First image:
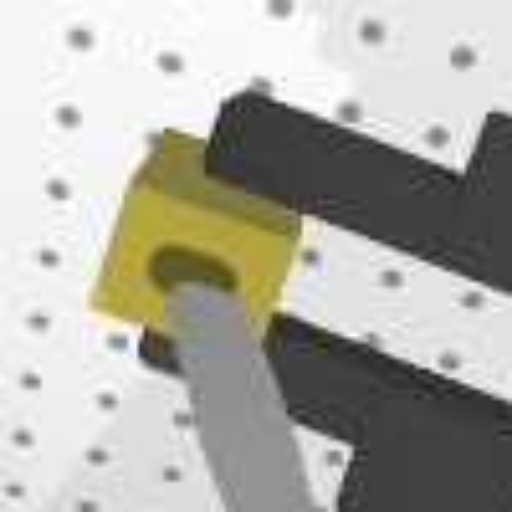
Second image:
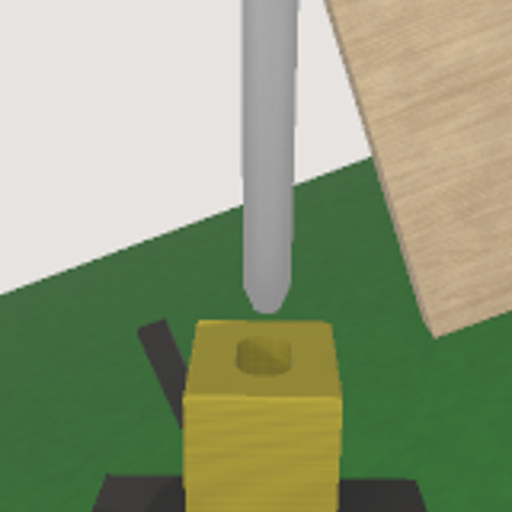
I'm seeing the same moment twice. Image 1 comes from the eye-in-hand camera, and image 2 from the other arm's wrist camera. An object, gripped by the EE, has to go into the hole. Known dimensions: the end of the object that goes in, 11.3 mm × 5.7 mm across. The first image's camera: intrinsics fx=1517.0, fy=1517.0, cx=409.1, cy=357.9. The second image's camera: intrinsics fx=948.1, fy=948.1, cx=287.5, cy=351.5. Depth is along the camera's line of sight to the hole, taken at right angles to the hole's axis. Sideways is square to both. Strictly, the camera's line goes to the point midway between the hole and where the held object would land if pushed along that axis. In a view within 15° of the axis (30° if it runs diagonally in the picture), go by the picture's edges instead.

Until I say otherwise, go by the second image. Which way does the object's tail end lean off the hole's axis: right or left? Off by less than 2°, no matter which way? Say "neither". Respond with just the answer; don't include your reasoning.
neither
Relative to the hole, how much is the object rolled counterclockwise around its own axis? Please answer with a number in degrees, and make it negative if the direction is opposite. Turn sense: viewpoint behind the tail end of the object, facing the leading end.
-2
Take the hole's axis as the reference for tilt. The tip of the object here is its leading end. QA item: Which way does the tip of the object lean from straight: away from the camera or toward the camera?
The tip leans 12° away from the camera.
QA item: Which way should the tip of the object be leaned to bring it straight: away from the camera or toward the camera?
The tip should be leaned 12° toward the camera.
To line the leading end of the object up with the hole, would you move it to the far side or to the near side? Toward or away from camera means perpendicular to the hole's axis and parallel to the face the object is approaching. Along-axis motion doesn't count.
Far side
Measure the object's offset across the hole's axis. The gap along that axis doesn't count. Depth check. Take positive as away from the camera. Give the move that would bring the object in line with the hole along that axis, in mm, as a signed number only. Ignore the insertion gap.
+2.5
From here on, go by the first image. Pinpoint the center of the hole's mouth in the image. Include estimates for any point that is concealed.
(192, 276)
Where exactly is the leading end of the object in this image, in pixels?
(204, 298)
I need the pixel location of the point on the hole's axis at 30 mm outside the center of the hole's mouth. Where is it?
(167, 340)
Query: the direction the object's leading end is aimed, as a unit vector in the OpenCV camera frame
[-0.23, -0.38, 0.89]
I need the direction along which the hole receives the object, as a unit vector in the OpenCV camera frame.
[-0.04, -0.31, 0.95]
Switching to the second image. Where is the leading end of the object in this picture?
(267, 298)
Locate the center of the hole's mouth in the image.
(264, 355)
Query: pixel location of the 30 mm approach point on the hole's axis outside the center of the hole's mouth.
(268, 127)
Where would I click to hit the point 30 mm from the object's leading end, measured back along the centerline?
(270, 65)
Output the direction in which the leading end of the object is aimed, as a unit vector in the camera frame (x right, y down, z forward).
[-0.02, 0.81, 0.59]
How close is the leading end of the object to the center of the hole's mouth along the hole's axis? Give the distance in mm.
9.0 mm
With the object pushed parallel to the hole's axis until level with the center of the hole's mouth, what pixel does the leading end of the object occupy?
(266, 363)
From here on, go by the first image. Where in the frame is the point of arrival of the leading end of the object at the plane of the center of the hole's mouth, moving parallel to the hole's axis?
(210, 280)
